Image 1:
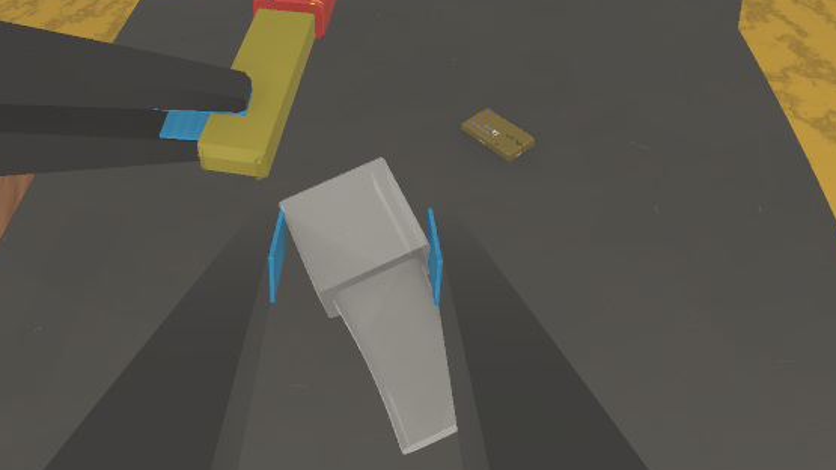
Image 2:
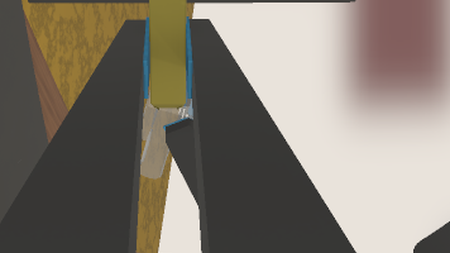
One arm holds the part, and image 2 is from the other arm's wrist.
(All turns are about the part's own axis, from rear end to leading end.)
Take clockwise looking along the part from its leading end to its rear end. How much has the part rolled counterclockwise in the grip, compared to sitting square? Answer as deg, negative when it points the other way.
-8.6
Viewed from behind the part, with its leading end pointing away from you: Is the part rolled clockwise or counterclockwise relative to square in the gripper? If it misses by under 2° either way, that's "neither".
Counterclockwise
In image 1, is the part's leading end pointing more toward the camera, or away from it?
Away
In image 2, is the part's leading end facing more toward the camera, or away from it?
Toward
